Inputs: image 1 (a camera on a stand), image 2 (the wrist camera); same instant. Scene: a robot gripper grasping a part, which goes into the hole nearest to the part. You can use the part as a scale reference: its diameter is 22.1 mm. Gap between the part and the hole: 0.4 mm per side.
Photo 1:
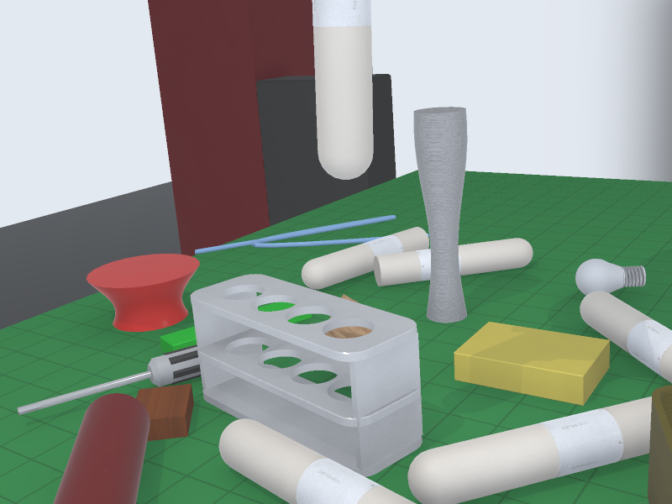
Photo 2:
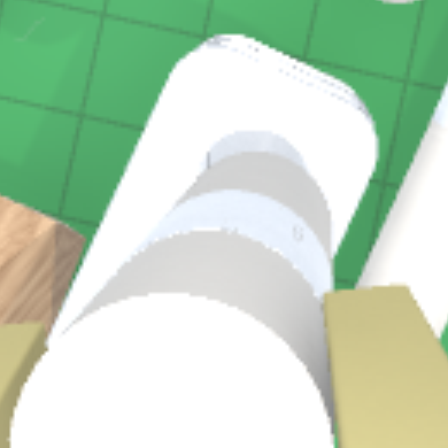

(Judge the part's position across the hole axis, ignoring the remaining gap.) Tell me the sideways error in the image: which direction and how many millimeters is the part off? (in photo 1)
Right, 4 mm

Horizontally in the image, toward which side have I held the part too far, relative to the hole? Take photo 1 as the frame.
The right.

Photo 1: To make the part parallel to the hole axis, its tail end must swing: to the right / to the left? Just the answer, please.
Left

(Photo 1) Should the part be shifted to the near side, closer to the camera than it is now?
No

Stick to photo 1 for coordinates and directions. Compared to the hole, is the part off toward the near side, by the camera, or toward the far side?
Toward the near side, 5 mm.

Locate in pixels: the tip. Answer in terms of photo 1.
[346, 178]

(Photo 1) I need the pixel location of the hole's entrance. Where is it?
[348, 328]

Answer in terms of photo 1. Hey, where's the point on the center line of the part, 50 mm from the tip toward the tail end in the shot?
[343, 49]

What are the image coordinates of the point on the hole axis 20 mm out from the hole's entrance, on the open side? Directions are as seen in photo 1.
[345, 284]

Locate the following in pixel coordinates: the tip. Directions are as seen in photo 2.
[259, 217]

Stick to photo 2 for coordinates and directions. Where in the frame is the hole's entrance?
[253, 185]

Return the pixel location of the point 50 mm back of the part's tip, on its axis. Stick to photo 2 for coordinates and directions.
[237, 277]

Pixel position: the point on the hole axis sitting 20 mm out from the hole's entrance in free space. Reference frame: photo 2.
[249, 202]

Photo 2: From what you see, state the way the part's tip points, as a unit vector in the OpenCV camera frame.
[0.06, 0.07, 1.00]

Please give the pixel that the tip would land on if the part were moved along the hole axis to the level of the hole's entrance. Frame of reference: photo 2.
[269, 159]

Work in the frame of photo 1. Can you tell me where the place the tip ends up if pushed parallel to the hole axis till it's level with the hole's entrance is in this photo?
[356, 331]

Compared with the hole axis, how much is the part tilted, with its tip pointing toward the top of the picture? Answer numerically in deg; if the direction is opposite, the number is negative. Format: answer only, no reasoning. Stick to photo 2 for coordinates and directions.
-2

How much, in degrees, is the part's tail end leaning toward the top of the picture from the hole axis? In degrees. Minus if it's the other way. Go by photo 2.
2
